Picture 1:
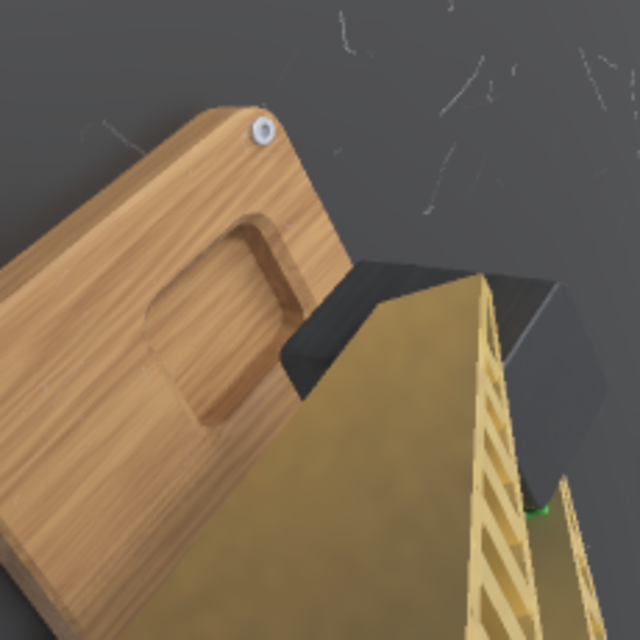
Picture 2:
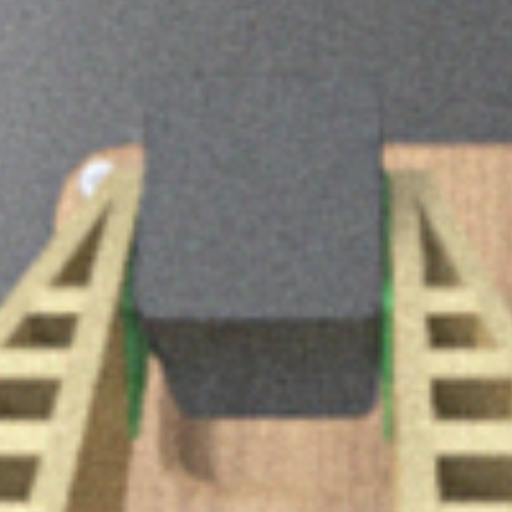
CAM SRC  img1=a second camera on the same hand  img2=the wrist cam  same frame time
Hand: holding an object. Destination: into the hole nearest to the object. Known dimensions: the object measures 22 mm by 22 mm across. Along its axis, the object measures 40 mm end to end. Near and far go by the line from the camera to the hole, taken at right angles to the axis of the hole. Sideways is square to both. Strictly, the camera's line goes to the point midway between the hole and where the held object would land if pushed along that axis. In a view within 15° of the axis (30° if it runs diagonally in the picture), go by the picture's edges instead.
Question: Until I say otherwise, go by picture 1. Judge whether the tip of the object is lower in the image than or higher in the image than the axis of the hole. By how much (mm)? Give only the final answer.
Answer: 1.3 mm lower

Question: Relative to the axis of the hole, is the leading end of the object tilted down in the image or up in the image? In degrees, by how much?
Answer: 0°
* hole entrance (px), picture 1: [238, 323]
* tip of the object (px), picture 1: [348, 353]
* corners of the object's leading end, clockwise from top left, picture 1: [363, 253], [413, 353], [333, 459], [273, 353]
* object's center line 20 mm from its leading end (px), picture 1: [443, 371]
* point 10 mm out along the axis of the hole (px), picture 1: [275, 330]
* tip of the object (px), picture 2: [279, 309]
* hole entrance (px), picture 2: [286, 358]
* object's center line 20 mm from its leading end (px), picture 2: [271, 256]
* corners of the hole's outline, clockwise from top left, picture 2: [186, 246], [392, 246], [395, 480], [170, 480]
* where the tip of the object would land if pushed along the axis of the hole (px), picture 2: [289, 370]
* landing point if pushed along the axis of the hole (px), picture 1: [233, 331]
